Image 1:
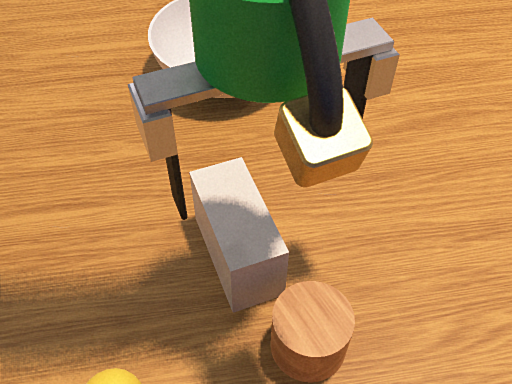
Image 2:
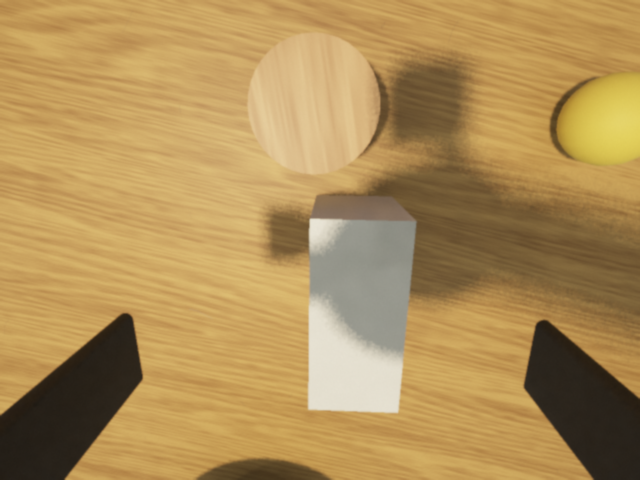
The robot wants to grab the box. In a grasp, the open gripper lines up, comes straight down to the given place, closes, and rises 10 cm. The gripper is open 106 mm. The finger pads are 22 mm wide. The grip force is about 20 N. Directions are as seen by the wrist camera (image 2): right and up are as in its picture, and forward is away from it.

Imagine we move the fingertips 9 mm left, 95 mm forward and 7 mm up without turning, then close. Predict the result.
It's held firmly, and lifts cleanly.
